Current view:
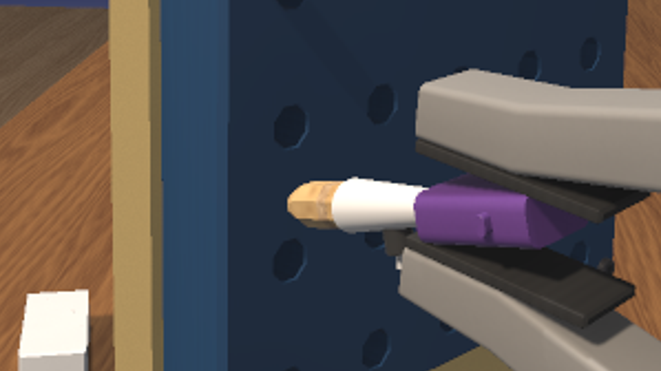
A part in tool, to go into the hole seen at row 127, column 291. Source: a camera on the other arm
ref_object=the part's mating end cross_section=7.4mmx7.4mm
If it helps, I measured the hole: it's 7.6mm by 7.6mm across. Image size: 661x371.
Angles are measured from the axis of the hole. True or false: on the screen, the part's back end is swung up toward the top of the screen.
True

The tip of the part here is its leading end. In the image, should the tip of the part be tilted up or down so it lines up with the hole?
up

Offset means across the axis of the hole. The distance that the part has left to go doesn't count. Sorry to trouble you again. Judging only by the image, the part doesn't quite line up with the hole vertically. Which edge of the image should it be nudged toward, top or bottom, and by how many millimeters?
Top, 12.7 mm

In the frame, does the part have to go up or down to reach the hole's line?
It has to go up in the frame.

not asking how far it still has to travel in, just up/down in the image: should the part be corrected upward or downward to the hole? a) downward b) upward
b

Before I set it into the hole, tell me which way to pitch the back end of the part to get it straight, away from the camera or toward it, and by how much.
Away from the camera by 5°

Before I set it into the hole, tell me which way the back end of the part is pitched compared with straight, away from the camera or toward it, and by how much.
Toward the camera by 5°

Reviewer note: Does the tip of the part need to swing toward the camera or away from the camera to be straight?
The tip needs to swing 5° toward the camera.
